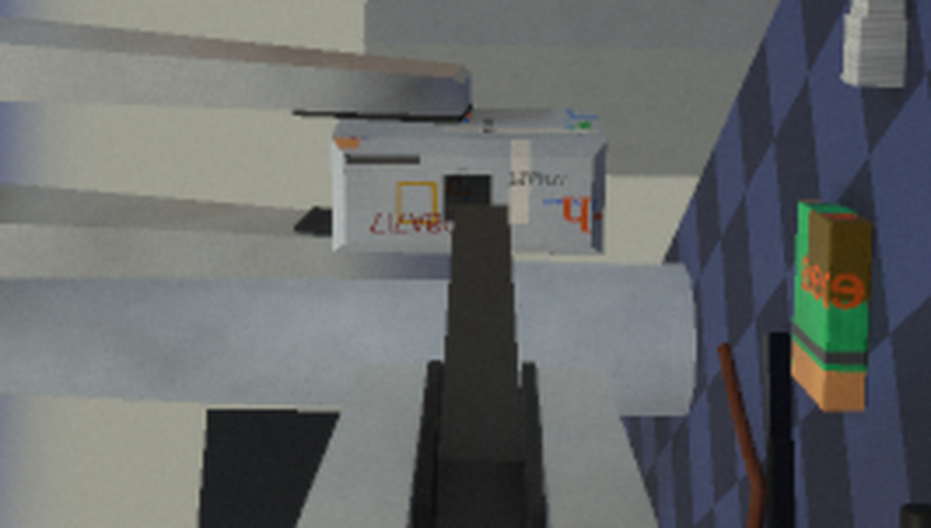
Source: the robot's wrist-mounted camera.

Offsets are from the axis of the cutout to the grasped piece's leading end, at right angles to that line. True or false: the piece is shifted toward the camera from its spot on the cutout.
True
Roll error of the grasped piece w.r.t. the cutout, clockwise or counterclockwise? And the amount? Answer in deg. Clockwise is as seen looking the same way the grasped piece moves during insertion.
0°
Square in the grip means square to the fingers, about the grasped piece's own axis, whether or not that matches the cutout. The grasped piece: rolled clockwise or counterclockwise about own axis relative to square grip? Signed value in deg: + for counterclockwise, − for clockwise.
0
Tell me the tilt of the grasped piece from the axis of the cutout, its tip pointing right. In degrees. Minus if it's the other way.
0
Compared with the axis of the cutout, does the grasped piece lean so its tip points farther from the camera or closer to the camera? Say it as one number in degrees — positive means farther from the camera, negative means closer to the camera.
0
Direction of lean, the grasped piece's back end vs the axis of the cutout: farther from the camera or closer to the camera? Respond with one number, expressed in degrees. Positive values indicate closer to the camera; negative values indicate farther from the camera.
0
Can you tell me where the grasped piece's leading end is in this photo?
(480, 230)
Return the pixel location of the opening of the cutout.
(466, 199)
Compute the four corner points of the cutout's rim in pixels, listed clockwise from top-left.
(442, 174), (492, 175), (491, 222), (441, 222)
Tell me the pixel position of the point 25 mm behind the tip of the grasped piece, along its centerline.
(480, 292)
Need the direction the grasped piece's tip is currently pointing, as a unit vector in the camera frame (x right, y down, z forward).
[0.01, -0.23, 0.97]
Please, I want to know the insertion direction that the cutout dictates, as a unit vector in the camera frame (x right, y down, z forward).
[0.01, -0.23, 0.97]
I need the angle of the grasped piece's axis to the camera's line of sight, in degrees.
18
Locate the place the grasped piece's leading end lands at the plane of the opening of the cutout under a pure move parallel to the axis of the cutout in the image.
(482, 173)
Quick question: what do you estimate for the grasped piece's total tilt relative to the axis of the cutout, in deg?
0
